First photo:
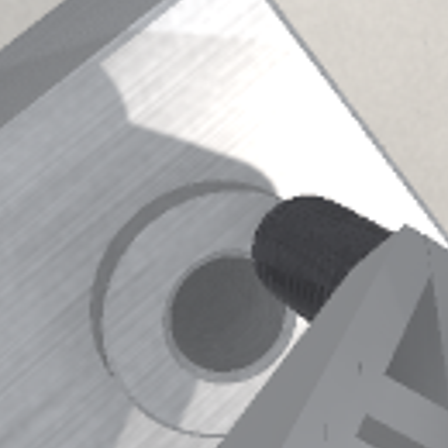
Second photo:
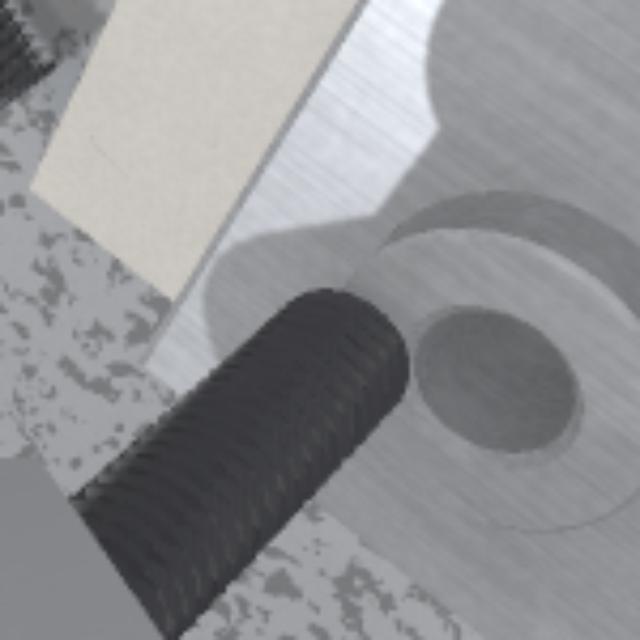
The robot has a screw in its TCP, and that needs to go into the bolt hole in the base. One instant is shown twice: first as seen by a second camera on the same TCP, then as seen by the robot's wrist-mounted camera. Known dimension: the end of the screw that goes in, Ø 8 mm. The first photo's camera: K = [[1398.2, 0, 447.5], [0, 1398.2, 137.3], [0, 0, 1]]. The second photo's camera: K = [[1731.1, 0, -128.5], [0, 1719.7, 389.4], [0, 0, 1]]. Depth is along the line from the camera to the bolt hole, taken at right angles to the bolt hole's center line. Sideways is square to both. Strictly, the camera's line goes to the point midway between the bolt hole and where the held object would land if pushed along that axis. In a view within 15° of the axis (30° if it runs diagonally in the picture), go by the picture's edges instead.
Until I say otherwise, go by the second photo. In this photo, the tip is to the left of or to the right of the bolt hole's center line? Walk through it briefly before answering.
Tip at (342, 352), bolt hole at (486, 389)
Gap along the axis ≈ 2.8 mm
Pushed straight in, it lands at (367, 327)
Its miss has a component of 130.6 px to the left
Scale that way ≈ 19.42 px/mm
Offset = 130.6 / 19.42 = 6.7 mm
So: Left
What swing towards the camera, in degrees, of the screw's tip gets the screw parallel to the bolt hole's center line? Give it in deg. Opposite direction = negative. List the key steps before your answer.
Tip at (342, 352)
20 mm back along its center line: (140, 552)
If it were straight, that would be at (139, 563)
The difference has a component of 8.9 px nearer to the camera
At about 13.95 px/mm, that's 8.9 / 13.95 = 0.6 mm
Its rear end leans asin(0.6 / 20) = 2° that way, so its tip points further from the camera
So: 2
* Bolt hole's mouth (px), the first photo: (231, 316)
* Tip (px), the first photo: (302, 247)
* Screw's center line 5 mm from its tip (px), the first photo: (328, 263)
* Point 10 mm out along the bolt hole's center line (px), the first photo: (273, 355)
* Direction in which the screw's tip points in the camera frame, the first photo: [-0.44, -0.15, 0.88]
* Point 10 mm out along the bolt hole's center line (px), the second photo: (400, 491)
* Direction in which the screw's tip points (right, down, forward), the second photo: [0.63, -0.47, 0.62]
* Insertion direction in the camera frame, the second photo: [0.63, -0.50, 0.60]
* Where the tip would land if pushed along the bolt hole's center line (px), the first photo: (290, 239)
